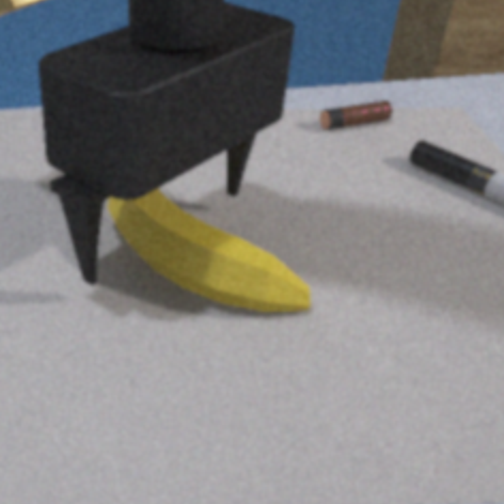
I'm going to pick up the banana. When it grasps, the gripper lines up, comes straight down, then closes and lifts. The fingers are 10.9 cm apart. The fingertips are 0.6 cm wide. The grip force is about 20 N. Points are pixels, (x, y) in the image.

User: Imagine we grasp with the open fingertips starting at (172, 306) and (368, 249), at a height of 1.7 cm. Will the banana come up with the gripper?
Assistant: No.
